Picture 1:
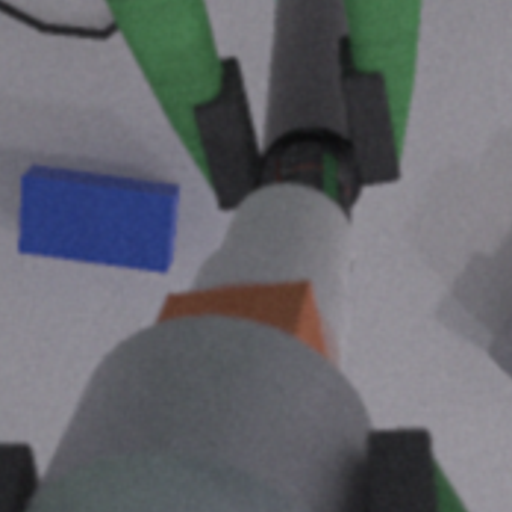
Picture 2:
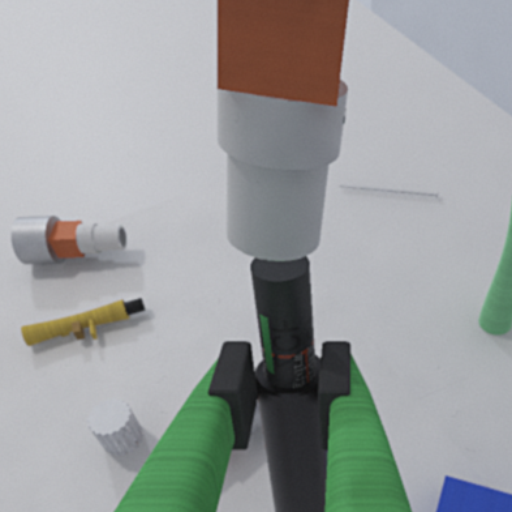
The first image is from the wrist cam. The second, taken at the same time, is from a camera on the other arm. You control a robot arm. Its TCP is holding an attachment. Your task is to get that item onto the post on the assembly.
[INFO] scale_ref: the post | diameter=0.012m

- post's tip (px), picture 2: (280, 264)
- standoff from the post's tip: 11.4 mm
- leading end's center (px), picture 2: (273, 237)
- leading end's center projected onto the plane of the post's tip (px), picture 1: (293, 204)
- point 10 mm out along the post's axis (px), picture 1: (309, 294)
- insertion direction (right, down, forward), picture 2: [0.00, 0.76, 0.65]
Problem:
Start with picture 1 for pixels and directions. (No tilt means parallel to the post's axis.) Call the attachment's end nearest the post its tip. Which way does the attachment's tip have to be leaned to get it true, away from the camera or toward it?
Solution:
Away
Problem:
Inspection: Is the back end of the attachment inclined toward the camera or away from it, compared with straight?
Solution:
The back end is inclined 3° away from the camera.
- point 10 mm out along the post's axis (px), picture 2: (275, 219)
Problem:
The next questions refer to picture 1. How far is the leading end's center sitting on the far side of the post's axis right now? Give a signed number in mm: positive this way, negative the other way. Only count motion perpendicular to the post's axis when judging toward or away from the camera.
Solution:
-8.4
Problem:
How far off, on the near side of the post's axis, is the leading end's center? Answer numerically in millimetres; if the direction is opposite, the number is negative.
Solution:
8.4
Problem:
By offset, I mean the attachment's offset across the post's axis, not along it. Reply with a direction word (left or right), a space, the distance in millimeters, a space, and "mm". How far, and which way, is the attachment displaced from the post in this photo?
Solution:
left 2.6 mm
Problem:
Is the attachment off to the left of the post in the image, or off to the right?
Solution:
It's off to the left.
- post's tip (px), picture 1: (310, 261)
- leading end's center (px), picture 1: (291, 241)
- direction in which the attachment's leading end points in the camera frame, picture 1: [0.12, -0.61, 0.78]
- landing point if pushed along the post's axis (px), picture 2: (278, 289)
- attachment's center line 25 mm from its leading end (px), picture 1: (258, 346)
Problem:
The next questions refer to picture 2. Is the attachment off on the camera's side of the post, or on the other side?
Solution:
the camera's side
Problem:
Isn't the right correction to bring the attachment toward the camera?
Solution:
No
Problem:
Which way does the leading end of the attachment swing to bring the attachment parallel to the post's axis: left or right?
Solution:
right
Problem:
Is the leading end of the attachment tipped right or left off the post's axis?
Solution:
left
